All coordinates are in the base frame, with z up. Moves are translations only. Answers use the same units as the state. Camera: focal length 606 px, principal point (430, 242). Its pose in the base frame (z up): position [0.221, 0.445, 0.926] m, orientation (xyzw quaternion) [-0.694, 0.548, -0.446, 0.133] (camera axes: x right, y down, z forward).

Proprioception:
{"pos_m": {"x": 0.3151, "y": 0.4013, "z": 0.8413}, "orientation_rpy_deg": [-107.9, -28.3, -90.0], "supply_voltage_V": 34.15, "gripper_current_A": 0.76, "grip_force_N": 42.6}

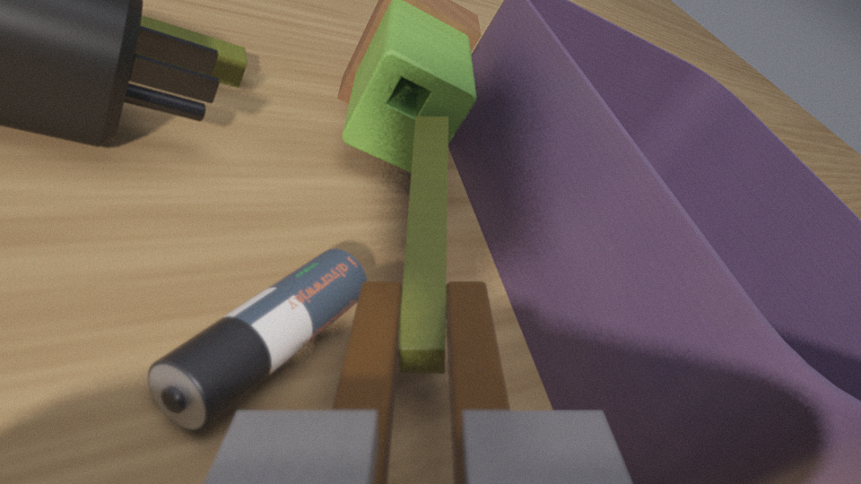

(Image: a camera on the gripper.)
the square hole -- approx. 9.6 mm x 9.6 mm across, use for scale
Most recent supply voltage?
34.15 V
